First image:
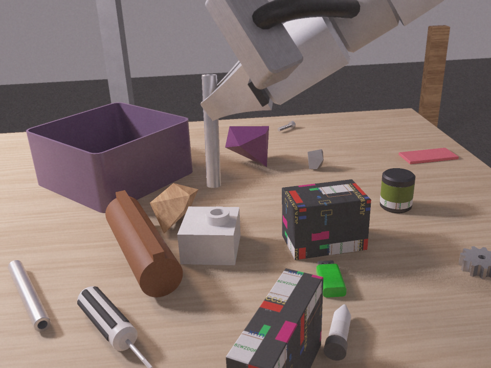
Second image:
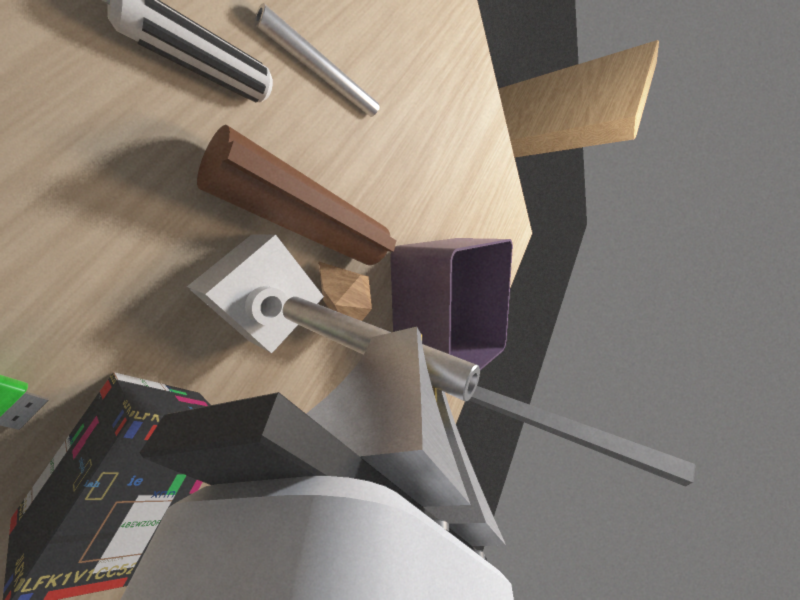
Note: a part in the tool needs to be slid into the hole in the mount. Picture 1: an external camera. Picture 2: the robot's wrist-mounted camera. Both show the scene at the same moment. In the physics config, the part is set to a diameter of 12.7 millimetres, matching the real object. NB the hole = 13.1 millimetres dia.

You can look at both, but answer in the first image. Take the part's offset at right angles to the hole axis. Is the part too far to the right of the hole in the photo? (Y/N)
N
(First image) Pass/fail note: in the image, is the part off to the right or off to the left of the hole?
Off to the left
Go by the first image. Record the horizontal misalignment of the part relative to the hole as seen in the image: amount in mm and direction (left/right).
1.4 mm left
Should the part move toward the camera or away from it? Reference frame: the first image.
away
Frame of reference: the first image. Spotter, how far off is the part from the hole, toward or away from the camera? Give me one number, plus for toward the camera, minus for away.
+5.5 mm
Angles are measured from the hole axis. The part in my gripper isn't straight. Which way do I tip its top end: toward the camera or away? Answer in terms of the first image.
Toward the camera.
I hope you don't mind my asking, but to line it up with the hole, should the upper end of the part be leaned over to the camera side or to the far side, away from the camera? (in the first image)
Camera side
